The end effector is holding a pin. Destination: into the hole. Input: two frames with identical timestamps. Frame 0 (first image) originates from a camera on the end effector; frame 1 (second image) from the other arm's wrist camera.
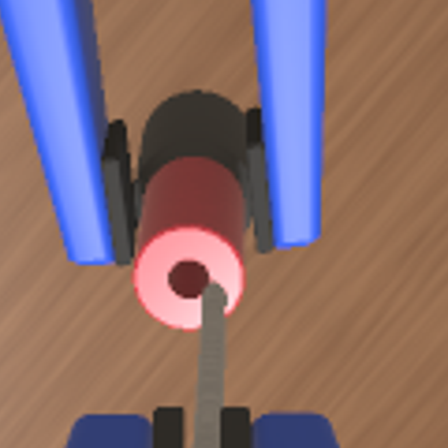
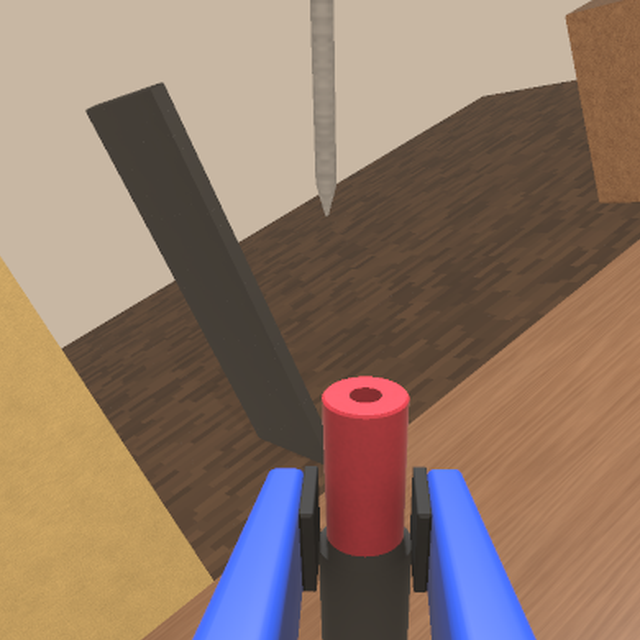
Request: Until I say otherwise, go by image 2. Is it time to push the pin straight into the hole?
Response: Not yet. Move the pin 4.8 mm right and 10.6 mm away from the camera. Then guide it straight in.
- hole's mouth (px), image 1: (188, 279)
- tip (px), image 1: (215, 282)
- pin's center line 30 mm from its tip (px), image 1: (209, 410)
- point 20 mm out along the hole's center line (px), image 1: (184, 349)
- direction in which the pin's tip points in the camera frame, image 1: [-0.01, -0.46, 0.89]
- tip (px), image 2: (326, 215)
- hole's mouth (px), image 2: (365, 395)
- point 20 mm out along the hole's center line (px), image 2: (366, 261)
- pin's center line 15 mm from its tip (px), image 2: (323, 68)
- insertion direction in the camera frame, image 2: [-0.01, 0.82, 0.57]
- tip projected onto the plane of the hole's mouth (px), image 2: (332, 431)
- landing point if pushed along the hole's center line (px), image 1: (218, 187)
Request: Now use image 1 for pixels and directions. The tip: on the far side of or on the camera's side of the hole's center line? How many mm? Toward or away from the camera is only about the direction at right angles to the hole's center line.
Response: camera's side, 11.3 mm
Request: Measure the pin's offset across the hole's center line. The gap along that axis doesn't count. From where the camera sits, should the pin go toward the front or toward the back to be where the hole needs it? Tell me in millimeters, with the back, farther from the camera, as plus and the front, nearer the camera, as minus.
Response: +11.3 mm
